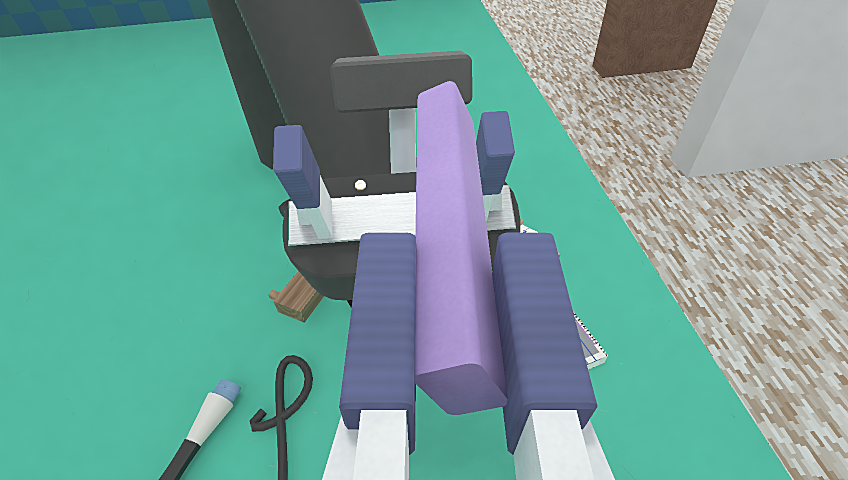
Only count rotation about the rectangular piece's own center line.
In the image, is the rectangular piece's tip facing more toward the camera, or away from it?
away
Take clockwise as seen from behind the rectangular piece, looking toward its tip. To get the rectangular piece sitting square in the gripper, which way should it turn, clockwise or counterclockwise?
clockwise
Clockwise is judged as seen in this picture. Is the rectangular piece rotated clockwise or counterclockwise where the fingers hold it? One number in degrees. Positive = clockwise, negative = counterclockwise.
-25
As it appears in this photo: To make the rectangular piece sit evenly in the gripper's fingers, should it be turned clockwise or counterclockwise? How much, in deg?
25 deg clockwise
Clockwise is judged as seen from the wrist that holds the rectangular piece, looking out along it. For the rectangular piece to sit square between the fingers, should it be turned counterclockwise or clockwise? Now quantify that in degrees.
25 deg clockwise
